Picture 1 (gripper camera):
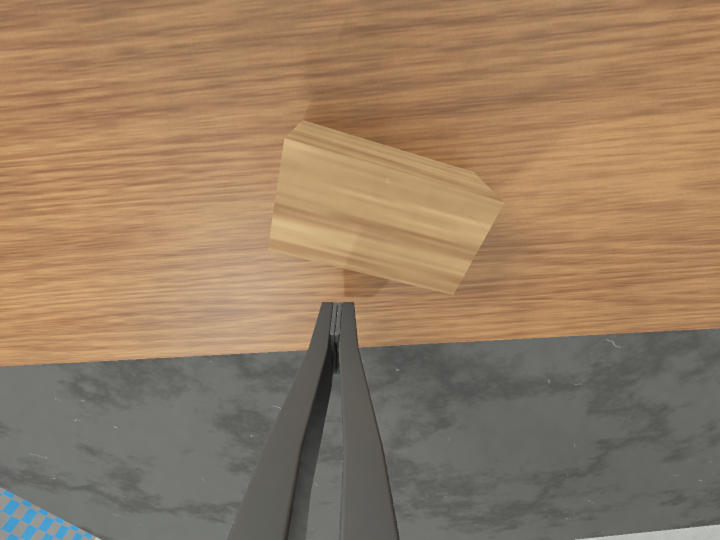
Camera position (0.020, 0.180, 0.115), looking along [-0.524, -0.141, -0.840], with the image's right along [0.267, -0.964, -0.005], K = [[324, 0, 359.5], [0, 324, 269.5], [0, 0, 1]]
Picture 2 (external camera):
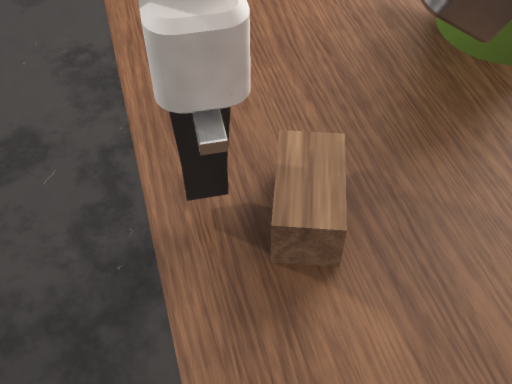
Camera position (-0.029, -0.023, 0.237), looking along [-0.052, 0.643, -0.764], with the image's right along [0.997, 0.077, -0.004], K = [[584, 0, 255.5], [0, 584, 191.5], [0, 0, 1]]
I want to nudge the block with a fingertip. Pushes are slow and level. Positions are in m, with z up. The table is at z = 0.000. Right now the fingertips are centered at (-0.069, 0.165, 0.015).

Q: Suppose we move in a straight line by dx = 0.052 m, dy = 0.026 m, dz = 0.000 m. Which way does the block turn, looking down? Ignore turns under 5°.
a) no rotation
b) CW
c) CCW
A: b

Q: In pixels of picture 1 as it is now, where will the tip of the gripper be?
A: (298, 185)
